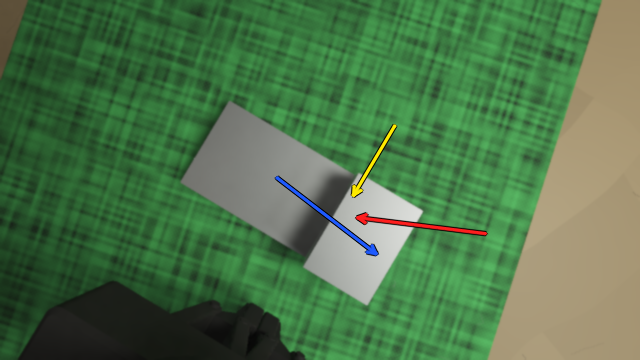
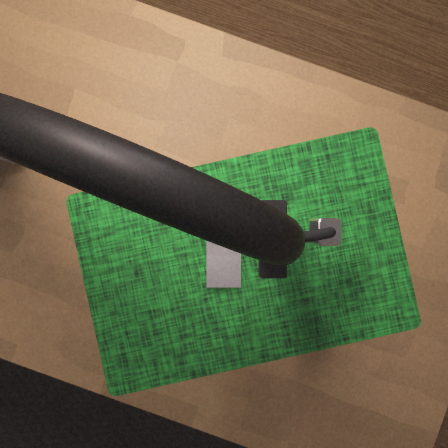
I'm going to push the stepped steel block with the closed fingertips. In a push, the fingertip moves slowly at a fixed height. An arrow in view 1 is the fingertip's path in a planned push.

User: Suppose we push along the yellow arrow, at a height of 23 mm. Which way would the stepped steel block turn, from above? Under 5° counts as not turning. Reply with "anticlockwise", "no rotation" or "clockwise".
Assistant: clockwise
